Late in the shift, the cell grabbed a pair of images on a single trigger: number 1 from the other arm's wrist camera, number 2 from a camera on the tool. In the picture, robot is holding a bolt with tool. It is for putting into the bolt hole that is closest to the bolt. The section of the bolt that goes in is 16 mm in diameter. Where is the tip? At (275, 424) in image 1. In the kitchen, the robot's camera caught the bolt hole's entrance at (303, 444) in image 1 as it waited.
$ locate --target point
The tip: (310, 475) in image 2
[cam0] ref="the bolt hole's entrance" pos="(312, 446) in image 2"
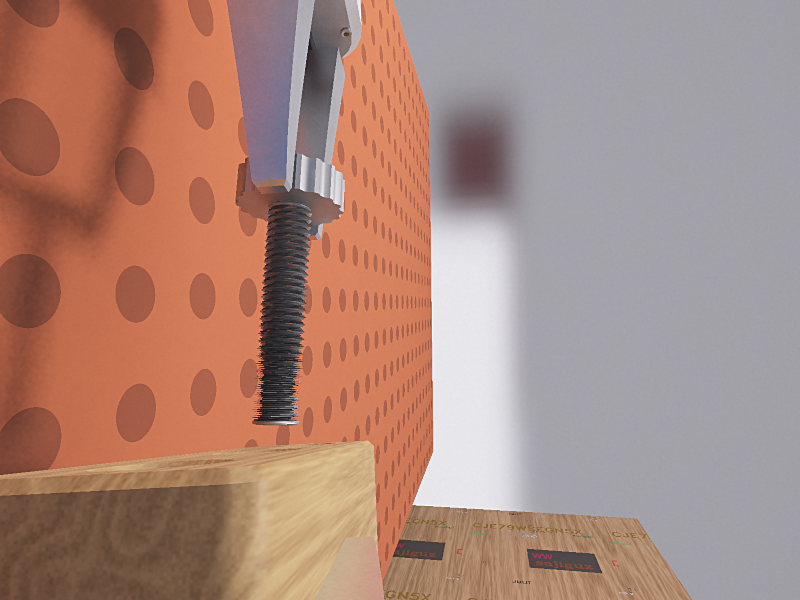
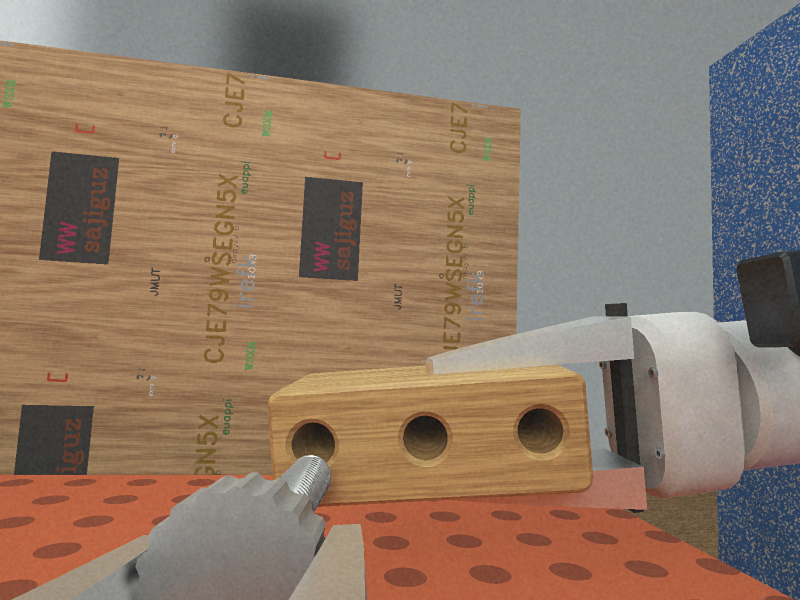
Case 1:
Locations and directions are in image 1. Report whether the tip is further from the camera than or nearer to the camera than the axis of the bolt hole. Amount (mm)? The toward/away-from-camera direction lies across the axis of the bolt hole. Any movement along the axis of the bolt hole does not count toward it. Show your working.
Image 1: tip at (275, 424), bolt hole at (303, 444)
Image 2: tip at (310, 475), bolt hole at (312, 446)
Let g be the gap along the axis, d the offset away from image 1's camera, and s the offset to the right in image 1
s ≈ -9.1 mm
In image 1 it looks 7.2 mm out along the axis: 1.0 g + 0.02 d = 7.2
In image 2 it looks 8.3 mm out along the axis: 0.34 g + 0.82 d - 0.46 s = 8.3
Solving: g = 7.2 mm, d = 2.0 mm
Answer: further, 2.0 mm

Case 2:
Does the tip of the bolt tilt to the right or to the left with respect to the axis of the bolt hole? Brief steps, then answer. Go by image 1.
Tip at (275, 424)
50 mm back along its center line: (285, 278)
If it were straight, that would be at (276, 281)
The difference has a component of 8.9 px to the right
At about 2.88 px/mm, that's 8.9 / 2.88 = 3.1 mm
Its back end leans asin(3.1 / 50) = 4° that way, so its tip points to the left
Answer: left

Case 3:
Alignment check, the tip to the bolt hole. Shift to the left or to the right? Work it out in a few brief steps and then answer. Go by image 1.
Tip at (275, 424), bolt hole at (303, 444)
Gap along the axis ≈ 7.2 mm
Pushed straight in, it lands at (275, 446)
Its miss has a component of 28.1 px to the left
Scale that way ≈ 3.1 px/mm
Offset = 28.1 / 3.1 = 9.1 mm
Answer: right

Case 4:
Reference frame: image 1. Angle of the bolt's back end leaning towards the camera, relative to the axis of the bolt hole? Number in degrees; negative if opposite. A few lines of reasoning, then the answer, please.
If it were straight, the bolt would be seen about 91° from end-on
It's seen about 87° from end-on
Its back end leans 91 - 87 = 4° nearer to the camera, so its tip points further from the camera
Answer: +4

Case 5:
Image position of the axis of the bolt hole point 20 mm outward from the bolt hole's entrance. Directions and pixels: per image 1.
(303, 384)

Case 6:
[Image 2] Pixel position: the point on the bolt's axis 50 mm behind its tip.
(277, 520)

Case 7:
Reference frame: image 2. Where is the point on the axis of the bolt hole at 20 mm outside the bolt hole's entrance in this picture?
(298, 461)

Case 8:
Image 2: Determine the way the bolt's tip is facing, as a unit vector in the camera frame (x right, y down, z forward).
[0.01, 0.10, 0.99]

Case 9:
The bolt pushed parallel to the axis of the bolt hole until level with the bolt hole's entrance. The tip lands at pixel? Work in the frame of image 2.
(315, 469)

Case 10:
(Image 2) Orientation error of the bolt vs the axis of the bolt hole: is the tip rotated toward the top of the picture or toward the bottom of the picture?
down

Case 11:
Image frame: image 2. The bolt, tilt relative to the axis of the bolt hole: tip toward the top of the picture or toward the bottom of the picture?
down
